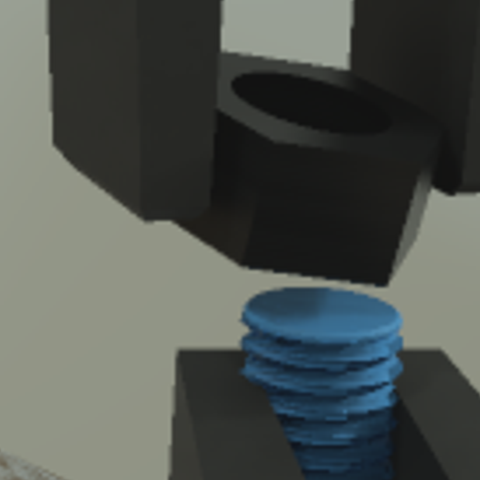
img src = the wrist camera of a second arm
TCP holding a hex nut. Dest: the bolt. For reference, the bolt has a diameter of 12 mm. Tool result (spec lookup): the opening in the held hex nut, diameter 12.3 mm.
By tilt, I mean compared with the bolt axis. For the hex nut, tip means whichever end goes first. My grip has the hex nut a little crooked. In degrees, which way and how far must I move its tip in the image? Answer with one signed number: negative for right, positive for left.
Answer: -12°

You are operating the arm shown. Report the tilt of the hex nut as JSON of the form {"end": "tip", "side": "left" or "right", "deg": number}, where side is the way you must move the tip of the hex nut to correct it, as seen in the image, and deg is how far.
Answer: {"end": "tip", "side": "right", "deg": 12}

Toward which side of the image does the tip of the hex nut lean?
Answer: Left

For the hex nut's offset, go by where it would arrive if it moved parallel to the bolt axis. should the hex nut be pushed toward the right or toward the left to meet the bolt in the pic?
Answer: toward the right

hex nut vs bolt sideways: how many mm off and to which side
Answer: 3 mm, left

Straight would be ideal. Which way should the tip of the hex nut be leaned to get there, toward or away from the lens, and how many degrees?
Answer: Toward the lens, 7°

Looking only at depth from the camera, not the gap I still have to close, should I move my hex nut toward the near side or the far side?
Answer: Toward the near side.

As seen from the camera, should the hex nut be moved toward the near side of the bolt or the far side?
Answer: near
